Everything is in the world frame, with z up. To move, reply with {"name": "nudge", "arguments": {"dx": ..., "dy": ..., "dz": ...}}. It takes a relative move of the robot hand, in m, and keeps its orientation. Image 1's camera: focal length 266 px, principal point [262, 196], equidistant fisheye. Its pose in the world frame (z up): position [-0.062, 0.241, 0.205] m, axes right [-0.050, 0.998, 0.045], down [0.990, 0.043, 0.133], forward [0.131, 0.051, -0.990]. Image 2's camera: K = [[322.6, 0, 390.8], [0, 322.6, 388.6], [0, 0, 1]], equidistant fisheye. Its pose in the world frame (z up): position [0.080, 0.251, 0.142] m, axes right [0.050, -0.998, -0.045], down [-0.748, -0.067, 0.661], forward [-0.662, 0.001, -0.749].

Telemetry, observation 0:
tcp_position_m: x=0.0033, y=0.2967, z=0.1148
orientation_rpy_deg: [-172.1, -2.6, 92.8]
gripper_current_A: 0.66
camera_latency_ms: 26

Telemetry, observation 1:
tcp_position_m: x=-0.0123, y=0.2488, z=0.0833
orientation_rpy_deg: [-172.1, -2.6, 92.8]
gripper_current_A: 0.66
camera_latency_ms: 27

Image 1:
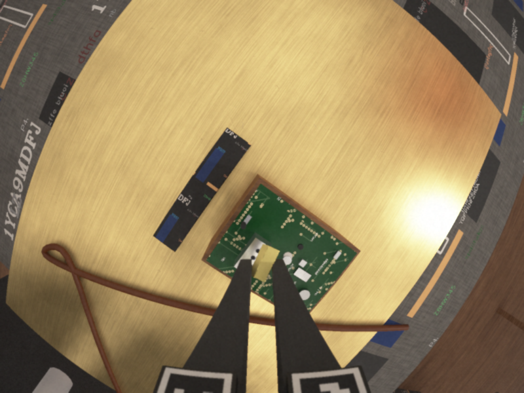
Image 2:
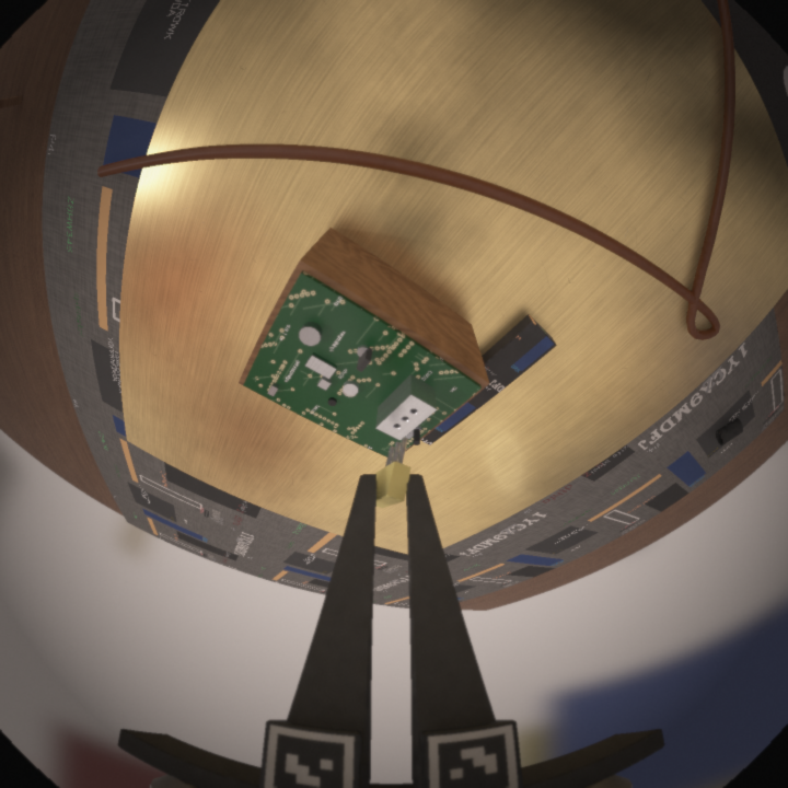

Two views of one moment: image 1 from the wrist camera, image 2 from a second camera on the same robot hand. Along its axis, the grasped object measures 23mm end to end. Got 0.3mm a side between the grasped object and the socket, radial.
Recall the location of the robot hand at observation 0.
x=0.0033, y=0.2967, z=0.1148

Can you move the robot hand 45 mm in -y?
{"name": "nudge", "arguments": {"dx": 0.0000, "dy": -0.0450, "dz": 0.0000}}

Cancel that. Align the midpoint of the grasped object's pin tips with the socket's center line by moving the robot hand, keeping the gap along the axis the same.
{"name": "nudge", "arguments": {"dx": 0.0035, "dy": -0.0020, "dz": 0.0000}}
